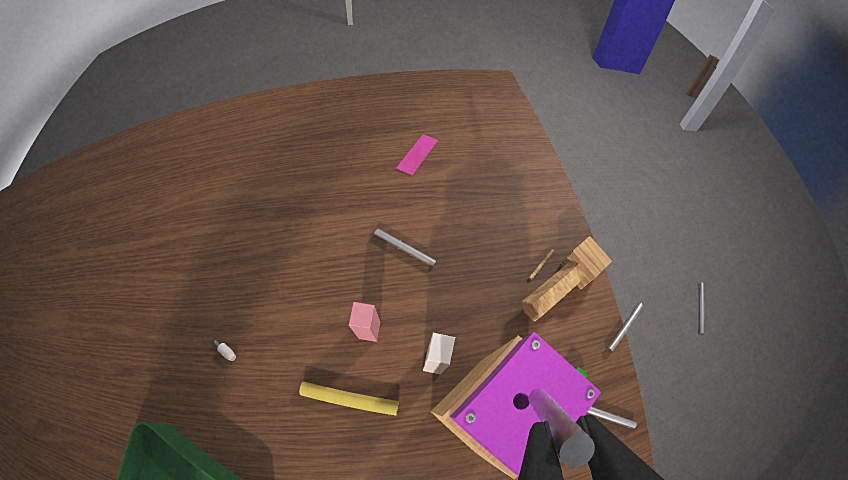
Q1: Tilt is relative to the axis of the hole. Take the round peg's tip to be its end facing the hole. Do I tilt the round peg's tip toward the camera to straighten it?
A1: Yes.
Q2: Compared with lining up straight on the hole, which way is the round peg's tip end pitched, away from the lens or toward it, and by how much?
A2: Away from the lens, 14°
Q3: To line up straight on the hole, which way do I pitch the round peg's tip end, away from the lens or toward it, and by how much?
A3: Toward the lens, 14°
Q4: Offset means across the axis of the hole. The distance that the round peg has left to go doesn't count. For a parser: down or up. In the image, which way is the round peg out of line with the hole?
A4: up
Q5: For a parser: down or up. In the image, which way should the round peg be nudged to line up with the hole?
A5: down
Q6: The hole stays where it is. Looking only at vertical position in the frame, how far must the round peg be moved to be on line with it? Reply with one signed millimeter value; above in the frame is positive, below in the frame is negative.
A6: -1.0 mm
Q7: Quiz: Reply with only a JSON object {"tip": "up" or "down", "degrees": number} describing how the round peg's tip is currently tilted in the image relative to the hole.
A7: {"tip": "up", "degrees": 12}
